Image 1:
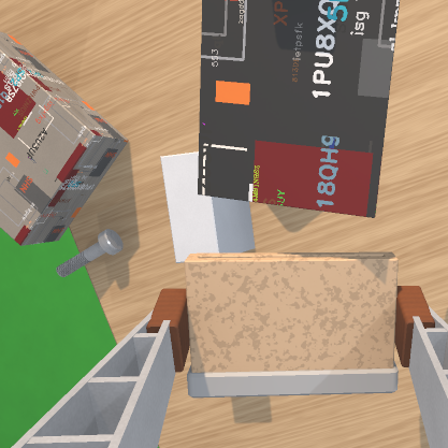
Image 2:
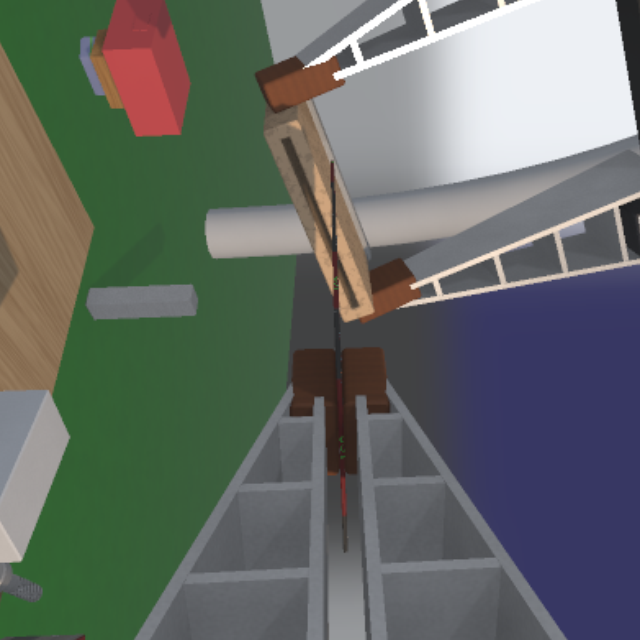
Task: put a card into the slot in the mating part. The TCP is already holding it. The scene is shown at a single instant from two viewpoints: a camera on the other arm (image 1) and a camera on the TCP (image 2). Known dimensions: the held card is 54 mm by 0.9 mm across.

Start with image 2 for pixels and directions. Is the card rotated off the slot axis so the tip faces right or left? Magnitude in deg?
1° right
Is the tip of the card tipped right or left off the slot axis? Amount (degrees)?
1° right
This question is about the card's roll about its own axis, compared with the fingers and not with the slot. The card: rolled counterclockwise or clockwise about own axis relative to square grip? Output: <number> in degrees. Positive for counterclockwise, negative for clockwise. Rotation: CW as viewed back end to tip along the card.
0
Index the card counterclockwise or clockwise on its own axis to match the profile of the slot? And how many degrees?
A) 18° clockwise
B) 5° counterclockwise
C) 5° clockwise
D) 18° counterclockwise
D
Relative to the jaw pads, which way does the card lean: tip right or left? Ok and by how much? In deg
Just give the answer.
0°
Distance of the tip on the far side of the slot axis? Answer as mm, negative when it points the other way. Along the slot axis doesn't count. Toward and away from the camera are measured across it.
1.6
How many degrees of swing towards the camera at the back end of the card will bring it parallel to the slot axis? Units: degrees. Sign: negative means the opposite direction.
-5
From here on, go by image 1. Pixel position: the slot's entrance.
(292, 256)
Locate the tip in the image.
(283, 205)
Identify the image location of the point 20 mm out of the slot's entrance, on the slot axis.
(291, 189)
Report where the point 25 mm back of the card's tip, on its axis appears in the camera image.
(289, 116)
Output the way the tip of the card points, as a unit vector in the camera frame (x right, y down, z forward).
[-0.09, 0.95, 0.29]
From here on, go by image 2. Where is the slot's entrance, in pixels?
(322, 229)
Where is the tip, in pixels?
(335, 259)
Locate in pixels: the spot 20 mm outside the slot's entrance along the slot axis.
(324, 262)
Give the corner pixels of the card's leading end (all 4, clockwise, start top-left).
(330, 165), (334, 165), (340, 342), (337, 343)
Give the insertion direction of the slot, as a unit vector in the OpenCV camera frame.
[-0.12, -0.56, 0.82]
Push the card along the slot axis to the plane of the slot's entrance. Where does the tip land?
(334, 233)
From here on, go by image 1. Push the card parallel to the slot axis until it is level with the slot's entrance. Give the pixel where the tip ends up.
(284, 258)
